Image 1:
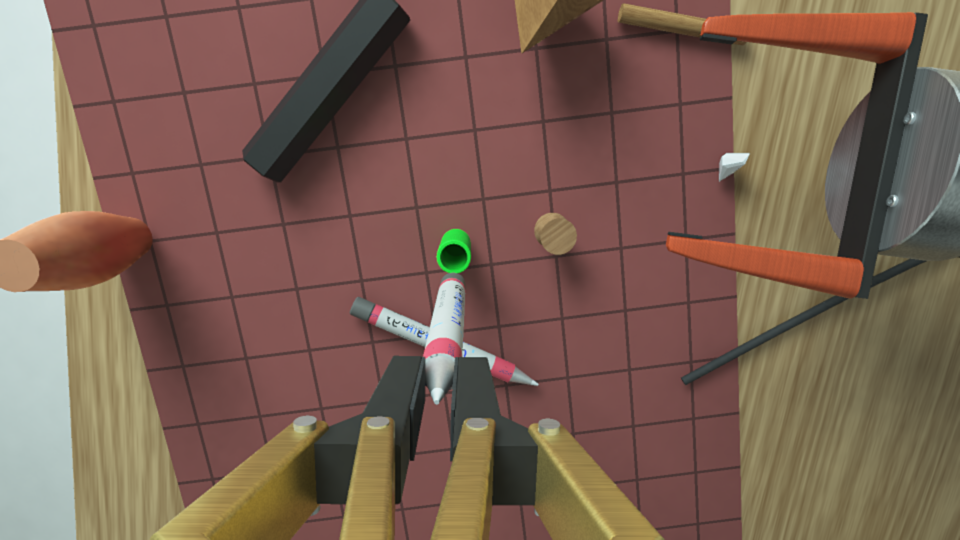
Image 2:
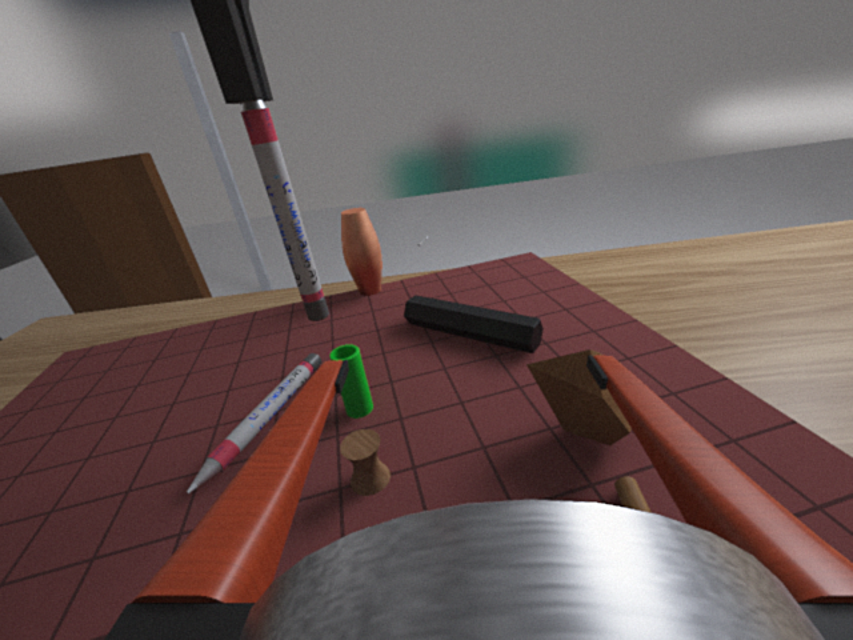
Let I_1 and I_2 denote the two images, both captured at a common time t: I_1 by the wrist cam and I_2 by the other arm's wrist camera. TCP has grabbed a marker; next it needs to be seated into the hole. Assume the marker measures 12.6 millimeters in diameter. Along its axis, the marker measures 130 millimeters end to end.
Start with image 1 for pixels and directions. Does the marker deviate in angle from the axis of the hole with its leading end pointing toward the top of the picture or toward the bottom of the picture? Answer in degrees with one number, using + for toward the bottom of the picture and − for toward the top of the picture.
-1
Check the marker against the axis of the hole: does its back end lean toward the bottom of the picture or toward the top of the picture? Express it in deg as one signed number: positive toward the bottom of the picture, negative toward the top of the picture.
1
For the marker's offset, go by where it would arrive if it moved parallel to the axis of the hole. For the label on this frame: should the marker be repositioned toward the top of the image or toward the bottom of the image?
Top
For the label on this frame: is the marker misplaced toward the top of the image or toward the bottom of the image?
Bottom
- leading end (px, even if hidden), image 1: (453, 284)
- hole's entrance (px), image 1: (453, 257)
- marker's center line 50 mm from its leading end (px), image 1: (448, 314)
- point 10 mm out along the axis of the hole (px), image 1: (453, 260)
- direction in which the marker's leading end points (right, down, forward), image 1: [-0.03, -0.23, 0.97]
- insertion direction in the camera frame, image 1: [-0.03, -0.22, 0.98]
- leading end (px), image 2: (319, 317)
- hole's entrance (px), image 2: (344, 352)
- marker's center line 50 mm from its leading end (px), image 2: (293, 235)
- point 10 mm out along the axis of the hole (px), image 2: (340, 338)
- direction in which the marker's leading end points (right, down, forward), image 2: [0.14, 0.87, 0.48]
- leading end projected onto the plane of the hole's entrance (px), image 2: (330, 355)
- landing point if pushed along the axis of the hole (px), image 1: (454, 272)
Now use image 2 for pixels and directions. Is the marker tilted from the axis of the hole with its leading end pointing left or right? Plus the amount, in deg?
right, 1 degree
